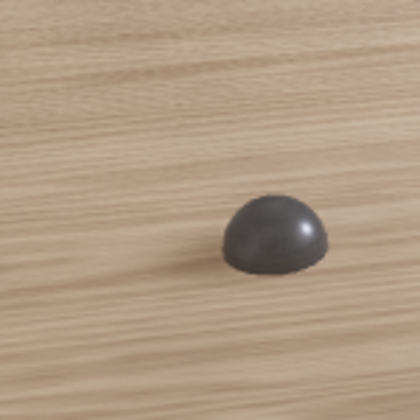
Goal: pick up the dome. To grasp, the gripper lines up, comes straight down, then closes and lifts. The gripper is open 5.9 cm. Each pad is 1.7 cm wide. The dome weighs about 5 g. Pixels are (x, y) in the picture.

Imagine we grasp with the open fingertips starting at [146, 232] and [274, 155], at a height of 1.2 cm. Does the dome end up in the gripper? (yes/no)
no
